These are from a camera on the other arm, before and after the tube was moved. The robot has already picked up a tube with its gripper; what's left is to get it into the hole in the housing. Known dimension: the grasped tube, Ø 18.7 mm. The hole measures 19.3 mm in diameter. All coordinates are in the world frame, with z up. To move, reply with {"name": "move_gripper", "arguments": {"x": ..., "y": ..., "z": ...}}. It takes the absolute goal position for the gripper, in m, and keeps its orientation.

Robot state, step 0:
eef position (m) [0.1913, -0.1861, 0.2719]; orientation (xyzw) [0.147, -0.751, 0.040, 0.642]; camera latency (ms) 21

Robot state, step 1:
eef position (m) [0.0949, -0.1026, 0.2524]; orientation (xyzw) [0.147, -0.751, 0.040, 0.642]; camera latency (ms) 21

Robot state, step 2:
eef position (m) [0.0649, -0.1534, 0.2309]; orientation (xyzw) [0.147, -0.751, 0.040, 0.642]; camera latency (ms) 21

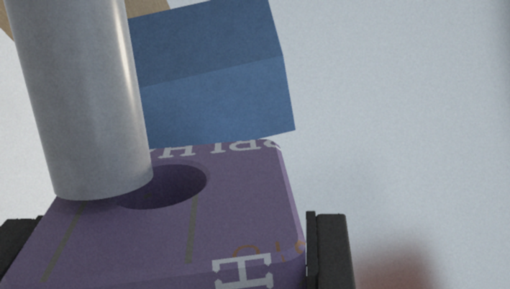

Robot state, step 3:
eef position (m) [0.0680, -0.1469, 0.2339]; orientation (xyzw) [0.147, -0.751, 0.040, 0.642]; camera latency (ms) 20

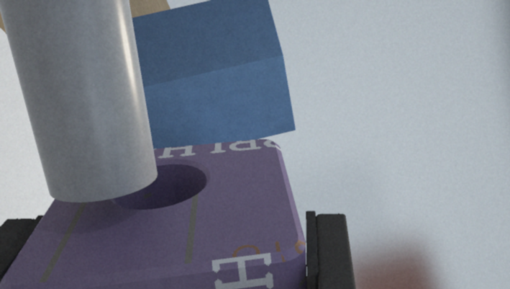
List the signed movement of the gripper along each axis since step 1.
[-0.0269, -0.0443, -0.0185]

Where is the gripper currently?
[0.0680, -0.1469, 0.2339]
